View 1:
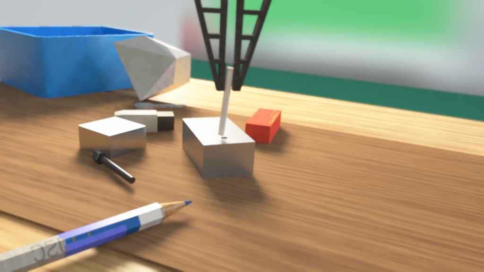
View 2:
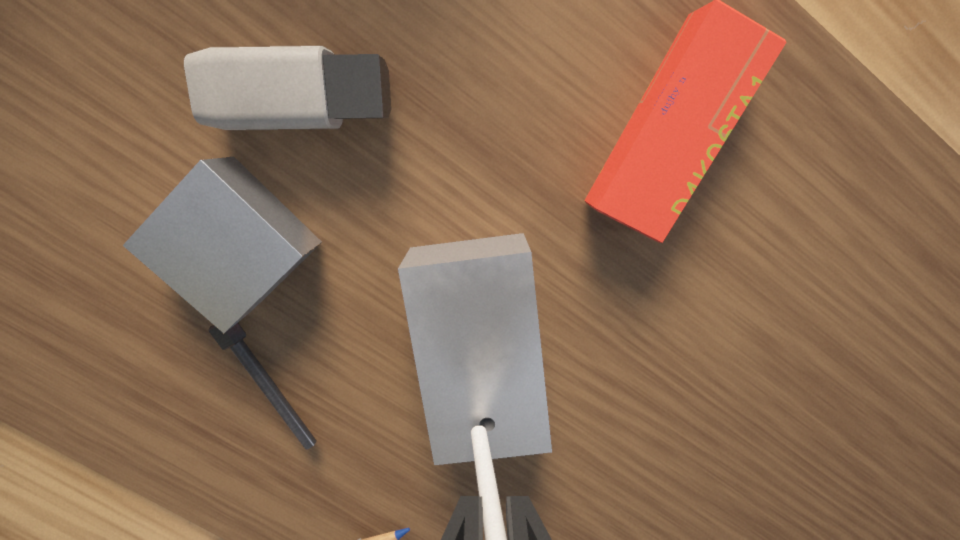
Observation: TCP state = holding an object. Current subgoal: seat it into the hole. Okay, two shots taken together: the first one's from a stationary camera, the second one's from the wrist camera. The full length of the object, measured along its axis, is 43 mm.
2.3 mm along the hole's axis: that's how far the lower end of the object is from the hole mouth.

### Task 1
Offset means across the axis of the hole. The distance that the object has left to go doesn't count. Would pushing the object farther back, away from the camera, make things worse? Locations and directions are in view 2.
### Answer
Yes
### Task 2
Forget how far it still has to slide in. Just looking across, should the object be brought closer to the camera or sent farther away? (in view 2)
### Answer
closer
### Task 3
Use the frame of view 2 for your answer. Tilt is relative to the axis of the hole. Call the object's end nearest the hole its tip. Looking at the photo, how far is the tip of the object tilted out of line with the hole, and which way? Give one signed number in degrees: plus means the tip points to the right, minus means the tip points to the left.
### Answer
-5.6°
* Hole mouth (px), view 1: (224, 137)
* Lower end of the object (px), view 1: (220, 134)
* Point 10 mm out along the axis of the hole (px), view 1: (224, 122)
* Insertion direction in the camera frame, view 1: [-0.06, 0.95, 0.30]
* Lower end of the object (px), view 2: (478, 432)
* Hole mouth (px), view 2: (487, 424)
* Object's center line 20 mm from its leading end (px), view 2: (486, 481)
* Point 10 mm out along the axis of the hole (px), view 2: (487, 447)
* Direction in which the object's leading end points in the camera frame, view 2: [-0.10, -0.26, 0.96]
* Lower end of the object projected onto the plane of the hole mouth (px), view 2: (478, 427)
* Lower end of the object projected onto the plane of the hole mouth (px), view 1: (220, 138)
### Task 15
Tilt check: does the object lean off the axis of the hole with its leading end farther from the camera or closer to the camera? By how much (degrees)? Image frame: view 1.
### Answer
2.3° closer
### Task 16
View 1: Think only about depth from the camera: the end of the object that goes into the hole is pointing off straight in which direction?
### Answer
Toward the camera
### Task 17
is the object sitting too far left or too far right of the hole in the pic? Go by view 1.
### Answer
too far left
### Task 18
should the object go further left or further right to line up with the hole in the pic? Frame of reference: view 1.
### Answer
further right
